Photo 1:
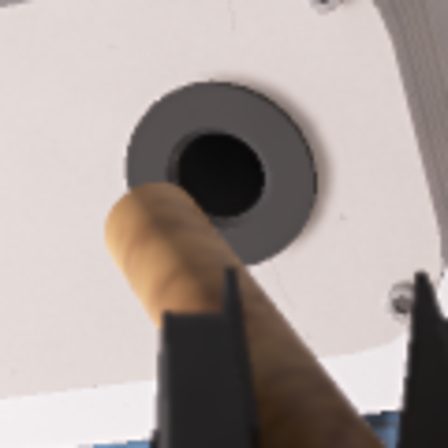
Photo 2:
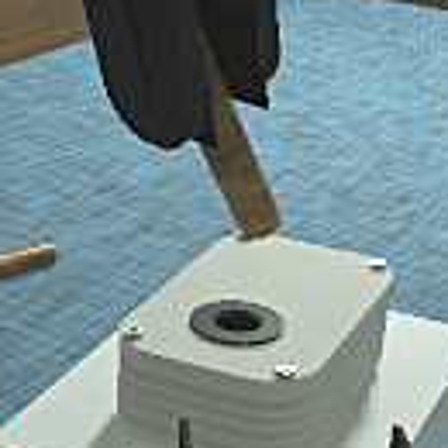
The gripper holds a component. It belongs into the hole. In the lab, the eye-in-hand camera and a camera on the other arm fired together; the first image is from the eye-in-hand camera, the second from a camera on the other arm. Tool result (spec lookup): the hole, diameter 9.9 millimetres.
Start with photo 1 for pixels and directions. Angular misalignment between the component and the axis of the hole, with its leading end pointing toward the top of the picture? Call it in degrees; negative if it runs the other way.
1
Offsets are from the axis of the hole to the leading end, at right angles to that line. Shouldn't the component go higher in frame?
No
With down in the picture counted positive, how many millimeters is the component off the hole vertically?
-4.2 mm
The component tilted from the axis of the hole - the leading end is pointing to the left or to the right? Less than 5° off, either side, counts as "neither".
left
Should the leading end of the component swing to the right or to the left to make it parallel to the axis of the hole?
right
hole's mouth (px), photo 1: (218, 178)
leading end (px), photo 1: (152, 228)
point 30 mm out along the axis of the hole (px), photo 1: (130, 290)
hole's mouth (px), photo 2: (237, 320)
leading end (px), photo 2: (260, 222)
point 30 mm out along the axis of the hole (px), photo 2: (248, 193)
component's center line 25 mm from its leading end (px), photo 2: (223, 141)
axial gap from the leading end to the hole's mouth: 24.7 mm
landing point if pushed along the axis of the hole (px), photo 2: (250, 327)
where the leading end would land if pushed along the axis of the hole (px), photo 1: (222, 142)
